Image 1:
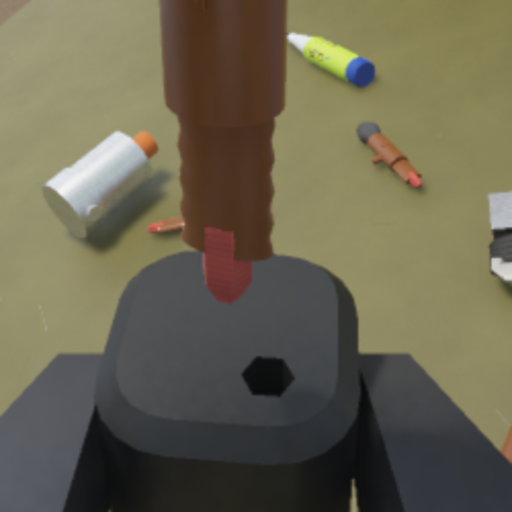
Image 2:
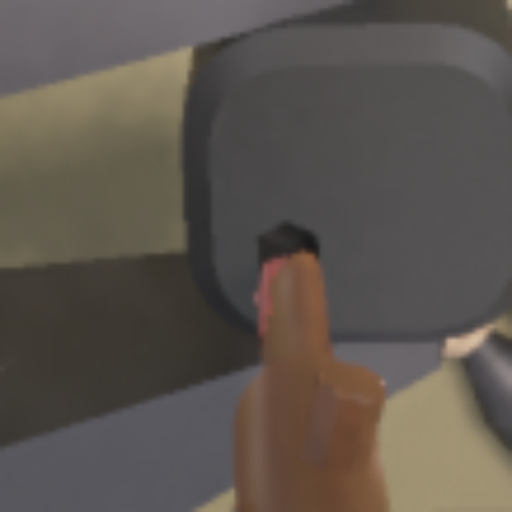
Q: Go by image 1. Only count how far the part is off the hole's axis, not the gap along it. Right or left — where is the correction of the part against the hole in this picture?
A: Right
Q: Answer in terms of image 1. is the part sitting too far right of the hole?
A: no
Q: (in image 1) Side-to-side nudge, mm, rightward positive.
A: 4 mm
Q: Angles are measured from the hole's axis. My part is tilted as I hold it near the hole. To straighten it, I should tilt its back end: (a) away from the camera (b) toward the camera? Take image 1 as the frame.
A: b
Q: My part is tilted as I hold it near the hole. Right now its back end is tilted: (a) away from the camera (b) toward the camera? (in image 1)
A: a
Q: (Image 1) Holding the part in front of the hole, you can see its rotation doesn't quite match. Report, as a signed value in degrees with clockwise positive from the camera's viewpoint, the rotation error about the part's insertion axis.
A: +14 degrees
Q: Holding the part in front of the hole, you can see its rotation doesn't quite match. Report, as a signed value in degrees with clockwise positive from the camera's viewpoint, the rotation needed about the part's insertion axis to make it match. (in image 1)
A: -14 degrees
